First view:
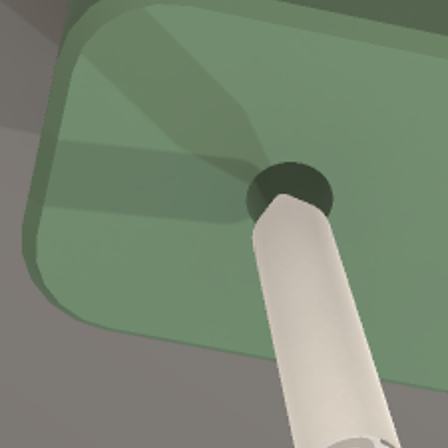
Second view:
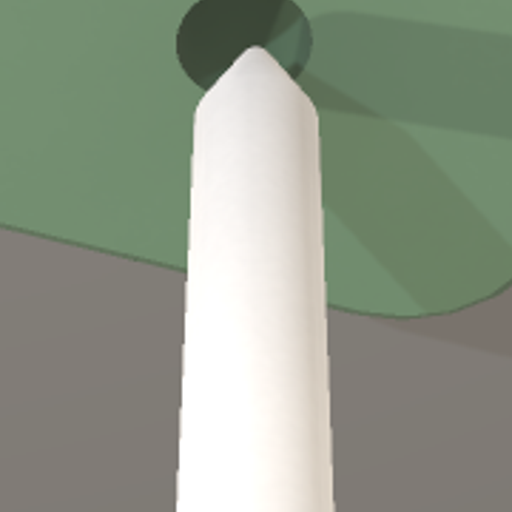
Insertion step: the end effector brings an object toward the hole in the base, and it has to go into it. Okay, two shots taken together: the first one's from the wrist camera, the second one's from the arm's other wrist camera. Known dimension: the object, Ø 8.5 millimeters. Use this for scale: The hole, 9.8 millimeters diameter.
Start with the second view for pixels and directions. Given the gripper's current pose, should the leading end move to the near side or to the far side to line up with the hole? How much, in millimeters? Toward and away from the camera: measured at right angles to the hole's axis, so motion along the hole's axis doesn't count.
0.7 mm to the near side

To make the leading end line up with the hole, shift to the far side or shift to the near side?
Near side

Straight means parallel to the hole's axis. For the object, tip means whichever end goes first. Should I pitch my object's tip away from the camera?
Yes.

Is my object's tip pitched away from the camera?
No.

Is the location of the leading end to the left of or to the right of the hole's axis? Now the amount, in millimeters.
0.7 mm right

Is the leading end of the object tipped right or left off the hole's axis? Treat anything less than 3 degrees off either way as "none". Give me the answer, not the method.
Right

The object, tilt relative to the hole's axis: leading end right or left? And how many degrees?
5 degrees right
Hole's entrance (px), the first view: (289, 200)
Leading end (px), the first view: (282, 202)
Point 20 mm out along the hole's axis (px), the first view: (301, 310)
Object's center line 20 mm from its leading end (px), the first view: (308, 300)
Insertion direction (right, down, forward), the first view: [-0.01, -0.36, 0.93]
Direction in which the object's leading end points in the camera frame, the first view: [-0.08, -0.28, 0.96]
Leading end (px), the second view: (256, 59)
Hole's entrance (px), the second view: (243, 43)
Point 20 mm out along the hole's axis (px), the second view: (265, 205)
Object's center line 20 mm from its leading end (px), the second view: (255, 242)
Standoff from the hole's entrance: 1.3 mm
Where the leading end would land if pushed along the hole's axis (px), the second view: (254, 49)
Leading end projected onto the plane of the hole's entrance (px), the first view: (282, 196)

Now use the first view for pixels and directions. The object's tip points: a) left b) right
a

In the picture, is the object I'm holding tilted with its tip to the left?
Yes
